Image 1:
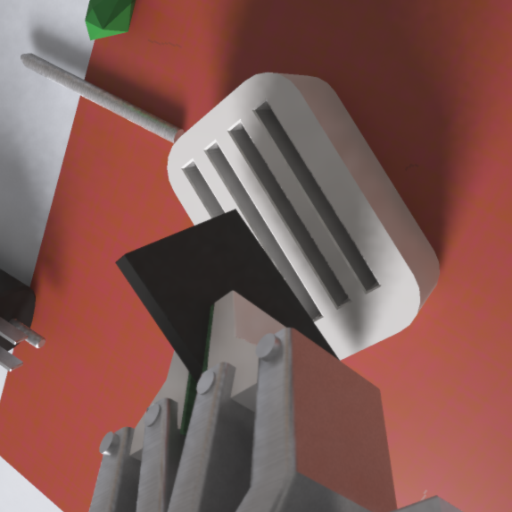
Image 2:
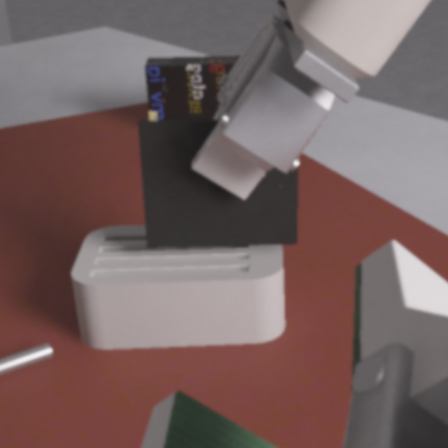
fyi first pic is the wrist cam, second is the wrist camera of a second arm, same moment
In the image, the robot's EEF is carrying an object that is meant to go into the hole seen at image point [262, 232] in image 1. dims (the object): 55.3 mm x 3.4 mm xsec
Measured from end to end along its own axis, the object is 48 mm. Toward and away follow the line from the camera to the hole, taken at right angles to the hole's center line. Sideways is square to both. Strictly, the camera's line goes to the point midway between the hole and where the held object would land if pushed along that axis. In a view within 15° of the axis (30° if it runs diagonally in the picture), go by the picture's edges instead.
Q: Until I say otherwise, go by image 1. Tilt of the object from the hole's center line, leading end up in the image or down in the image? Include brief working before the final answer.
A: Leading end at x=290, y=297
30 mm back along its center line: x=239, y=340
If it were straight, that would be at x=236, y=336
The difference has a component of 4.3 px down in the image
At about 4.51 px/mm, that's 4.3 / 4.51 = 1.0 mm
Its tail end leans asin(1.0 / 30) = 2° that way, so its leading end points up in the image
So: Up
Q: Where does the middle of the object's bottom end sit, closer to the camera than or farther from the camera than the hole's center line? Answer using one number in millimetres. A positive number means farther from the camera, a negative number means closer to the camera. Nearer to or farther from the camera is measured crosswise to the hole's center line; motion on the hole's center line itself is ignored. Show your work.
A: Image 1: leading end at x=290, y=297, hole at x=262, y=232
Image 2: leading end at x=223, y=244, hole at x=172, y=258
Let g be the gap along the axis, d the offset away from image 1's camera, and s the offset downward in image 1
s ≈ 19.0 mm
In image 1 it looks 0.4 mm out along the axis: 0.48 g + 0.87 d - 0.11 s = 0.4
In image 2 it looks 3.6 mm out along the axis: 0.89 g - 0.45 d - 0.07 s = 3.6
Solving: g = 5.5 mm, d = -0.2 mm
So: -0.2
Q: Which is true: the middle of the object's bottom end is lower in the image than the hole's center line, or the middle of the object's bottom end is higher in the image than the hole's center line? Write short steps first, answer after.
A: Leading end at x=290, y=297, hole at x=262, y=232
Gap along the axis ≈ 5.4 mm
Pushed straight in, it lands at x=298, y=291
Its miss has a component of 69.0 px down in the image
Scale that way ≈ 3.64 px/mm
Offset = 69.0 / 3.64 = 19.0 mm
So: Lower
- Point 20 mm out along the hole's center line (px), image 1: x=226, y=248
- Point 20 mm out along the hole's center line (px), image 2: x=168, y=209
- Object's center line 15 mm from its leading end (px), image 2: x=221, y=207
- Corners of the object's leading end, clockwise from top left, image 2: x=147, y=243, x=296, y=240, x=297, y=244, x=146, y=247
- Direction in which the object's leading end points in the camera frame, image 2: [-0.04, 0.89, 0.45]
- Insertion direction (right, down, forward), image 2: [-0.01, 0.89, 0.46]
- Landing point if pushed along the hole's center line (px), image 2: x=223, y=257
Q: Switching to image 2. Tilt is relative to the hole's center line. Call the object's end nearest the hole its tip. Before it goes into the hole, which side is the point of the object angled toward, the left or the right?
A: It's angled toward the left.
